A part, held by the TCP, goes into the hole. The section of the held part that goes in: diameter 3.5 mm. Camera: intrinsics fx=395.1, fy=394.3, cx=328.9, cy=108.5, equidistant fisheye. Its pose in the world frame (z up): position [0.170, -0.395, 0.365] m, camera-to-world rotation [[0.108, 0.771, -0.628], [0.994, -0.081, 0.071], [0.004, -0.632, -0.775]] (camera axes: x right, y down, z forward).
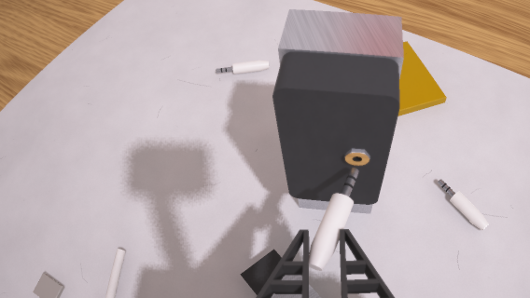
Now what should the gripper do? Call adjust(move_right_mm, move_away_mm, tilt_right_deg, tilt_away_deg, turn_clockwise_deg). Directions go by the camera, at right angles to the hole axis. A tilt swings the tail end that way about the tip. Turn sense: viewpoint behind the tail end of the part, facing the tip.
adjust(0.5, -5.0, 15, 1, 0)

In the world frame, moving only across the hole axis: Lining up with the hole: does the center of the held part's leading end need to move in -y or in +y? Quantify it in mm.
+y, 0.4 mm

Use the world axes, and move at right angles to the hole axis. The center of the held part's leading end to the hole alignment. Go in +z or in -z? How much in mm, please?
+z, 5.0 mm

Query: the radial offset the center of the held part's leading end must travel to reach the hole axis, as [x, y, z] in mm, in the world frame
[0.1, 0.4, 5.0]

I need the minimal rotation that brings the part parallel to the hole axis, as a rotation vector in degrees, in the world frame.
[0, 1, 15]

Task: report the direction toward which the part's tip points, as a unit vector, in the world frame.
[-0.89, 0.45, -0.01]
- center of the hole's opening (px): (357, 159)
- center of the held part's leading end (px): (355, 169)
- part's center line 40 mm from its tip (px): (316, 262)
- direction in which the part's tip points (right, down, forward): [0.35, -0.72, 0.60]
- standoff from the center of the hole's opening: 1.5 mm
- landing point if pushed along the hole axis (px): (355, 165)
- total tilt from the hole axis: 15°
